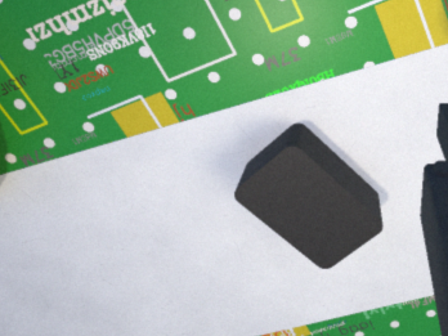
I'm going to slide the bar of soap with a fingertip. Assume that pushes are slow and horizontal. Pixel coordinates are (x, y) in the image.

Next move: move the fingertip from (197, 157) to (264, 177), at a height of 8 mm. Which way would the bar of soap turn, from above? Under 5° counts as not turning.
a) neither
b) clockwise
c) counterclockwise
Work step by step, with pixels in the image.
In the image, it goes mostly right.
The center of mass is at (311, 196). Projected to the push's height, it's at (312, 191).
The push's line passes through the center of mass.
Pushing right, through the center of mass, slides it with almost no turn.
Answer: a
